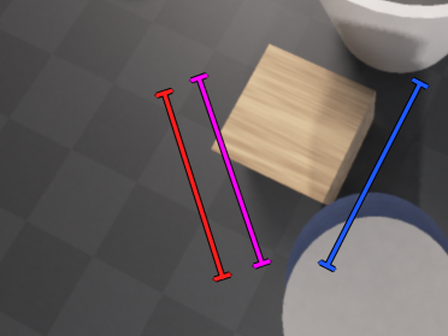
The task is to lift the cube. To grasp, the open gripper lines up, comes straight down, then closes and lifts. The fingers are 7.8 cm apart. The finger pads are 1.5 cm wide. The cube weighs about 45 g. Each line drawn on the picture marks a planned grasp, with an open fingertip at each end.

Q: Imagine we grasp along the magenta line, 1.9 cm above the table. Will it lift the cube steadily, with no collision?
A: No
